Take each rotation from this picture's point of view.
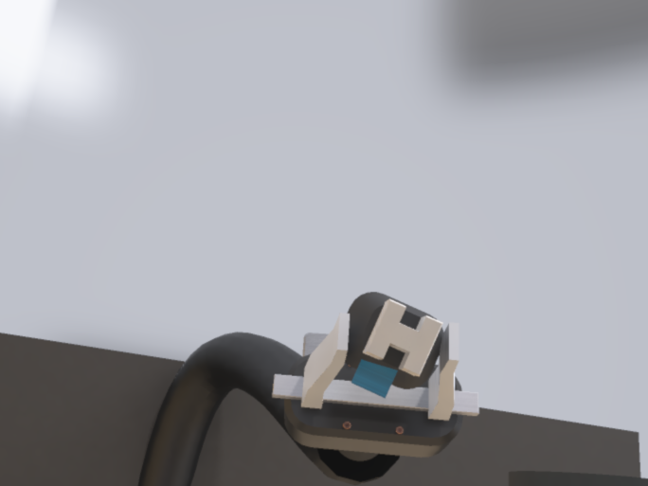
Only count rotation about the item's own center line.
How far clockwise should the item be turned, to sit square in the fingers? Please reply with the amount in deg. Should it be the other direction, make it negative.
-19

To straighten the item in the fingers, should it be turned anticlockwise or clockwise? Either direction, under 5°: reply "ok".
Anticlockwise
